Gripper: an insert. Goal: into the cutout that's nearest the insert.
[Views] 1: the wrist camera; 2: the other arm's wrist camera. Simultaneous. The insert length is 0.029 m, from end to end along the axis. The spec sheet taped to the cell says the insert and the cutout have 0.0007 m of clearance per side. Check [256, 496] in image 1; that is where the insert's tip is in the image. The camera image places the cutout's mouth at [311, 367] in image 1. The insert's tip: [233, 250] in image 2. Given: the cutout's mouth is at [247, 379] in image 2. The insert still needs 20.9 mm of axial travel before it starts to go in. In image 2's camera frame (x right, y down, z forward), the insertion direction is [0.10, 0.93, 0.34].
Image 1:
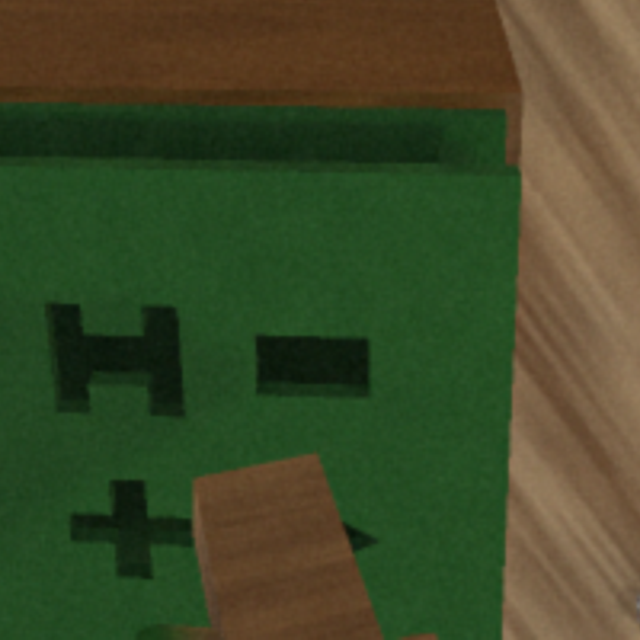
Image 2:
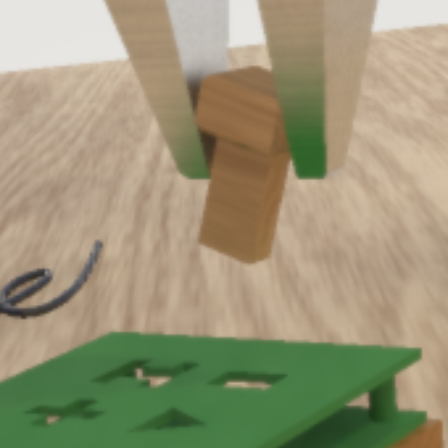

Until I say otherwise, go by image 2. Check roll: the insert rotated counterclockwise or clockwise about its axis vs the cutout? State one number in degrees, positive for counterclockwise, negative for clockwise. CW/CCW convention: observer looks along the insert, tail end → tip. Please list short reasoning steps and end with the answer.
Across its tip, its midline runs from [208, 239] to [259, 261]
Matched to the cutout, that would run from [207, 239] to [260, 261]
So it's rolled about 2° clockwise
Answer: -2
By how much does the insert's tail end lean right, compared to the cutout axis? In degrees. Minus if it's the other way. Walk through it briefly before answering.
Tip at [233, 250]
20 mm back along its center line: [256, 136]
If it were straight, that would be at [220, 130]
The difference has a component of 34.8 px right
At about 6.09 px/mm, that's 34.8 / 6.09 = 5.7 mm
Its tail end leans asin(5.7 / 20) = 17° that way, so its tip points left
Answer: 17
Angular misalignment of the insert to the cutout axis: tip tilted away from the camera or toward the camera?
away
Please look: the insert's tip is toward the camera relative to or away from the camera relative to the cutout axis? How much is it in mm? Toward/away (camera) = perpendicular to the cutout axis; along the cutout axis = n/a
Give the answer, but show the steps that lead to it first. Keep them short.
Image 2: tip at [233, 250], cutout at [247, 379]
Image 1: tip at [256, 496], cutout at [311, 367]
Let g be the gap along the axis, d the offset away from image 2's camera, and s the offset to the right in image 2
s ≈ 0.1 mm
In image 2 it looks 21.8 mm out along the axis: 0.96 g + 0.27 d = 21.8
In image 1 it looks 10.3 mm out along the axis: 0.67 g - 0.58 d - 0.47 s = 10.3
Solving: g = 20.9 mm, d = 6.3 mm
Answer: away, 6.3 mm
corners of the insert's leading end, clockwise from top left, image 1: [193, 478], [317, 452], [315, 512], [194, 540]
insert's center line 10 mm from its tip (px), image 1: [284, 602]
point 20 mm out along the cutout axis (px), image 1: [297, 536]
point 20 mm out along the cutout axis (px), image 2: [234, 263]
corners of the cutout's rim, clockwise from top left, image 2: [204, 383], [229, 371], [289, 375], [265, 388]
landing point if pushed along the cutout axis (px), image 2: [246, 369]
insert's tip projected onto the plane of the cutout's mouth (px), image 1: [278, 324]
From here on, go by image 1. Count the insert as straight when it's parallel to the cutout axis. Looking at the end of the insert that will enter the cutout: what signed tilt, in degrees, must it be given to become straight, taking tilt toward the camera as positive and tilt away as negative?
4°
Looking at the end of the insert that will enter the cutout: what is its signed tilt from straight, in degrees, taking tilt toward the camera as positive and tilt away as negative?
-4°
